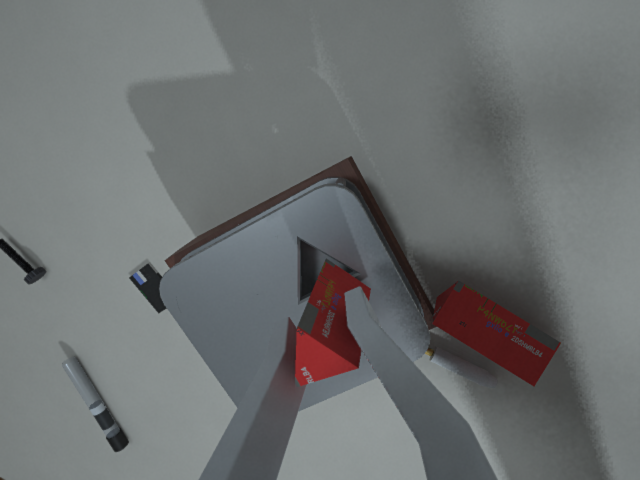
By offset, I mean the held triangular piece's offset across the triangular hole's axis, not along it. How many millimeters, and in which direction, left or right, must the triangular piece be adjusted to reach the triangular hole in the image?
10.5 mm, left
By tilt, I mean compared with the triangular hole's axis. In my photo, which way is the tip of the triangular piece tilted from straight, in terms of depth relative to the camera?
Toward the camera
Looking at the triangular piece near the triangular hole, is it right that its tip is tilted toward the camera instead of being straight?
Yes
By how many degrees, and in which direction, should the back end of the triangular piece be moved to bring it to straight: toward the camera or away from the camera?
5.2°, toward the camera
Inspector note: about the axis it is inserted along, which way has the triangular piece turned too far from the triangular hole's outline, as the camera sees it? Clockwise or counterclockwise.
clockwise
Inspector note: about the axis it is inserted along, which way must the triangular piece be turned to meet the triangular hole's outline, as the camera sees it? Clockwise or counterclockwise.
counterclockwise
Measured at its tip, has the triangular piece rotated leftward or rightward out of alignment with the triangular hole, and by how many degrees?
Rightward, 4.4°
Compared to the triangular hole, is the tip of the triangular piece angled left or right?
Right.
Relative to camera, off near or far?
Far
